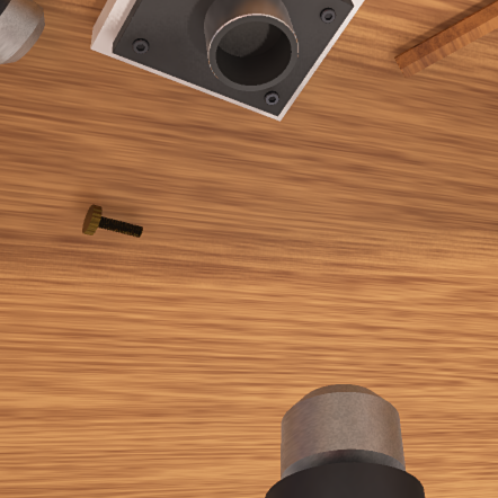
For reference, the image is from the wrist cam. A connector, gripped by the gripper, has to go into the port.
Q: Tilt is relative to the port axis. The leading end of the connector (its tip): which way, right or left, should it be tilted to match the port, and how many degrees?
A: Left, 10°

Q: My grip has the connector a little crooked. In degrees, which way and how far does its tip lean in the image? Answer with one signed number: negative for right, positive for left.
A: -10°

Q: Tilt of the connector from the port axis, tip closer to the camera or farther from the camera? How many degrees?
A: 2° closer

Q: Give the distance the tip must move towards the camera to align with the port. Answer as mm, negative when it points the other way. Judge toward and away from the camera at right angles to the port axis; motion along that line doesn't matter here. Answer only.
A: 12.2

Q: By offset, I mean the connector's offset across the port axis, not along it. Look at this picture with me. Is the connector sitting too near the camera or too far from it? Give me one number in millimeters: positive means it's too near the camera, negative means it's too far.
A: -12.2 mm
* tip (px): (339, 405)
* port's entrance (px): (254, 54)
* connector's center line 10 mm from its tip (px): (343, 470)
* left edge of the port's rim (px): (216, 63)
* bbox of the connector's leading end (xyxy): [298, 384, 379, 425]
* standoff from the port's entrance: 88.7 mm
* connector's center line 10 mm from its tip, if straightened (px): (354, 467)
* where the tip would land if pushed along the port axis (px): (264, 92)
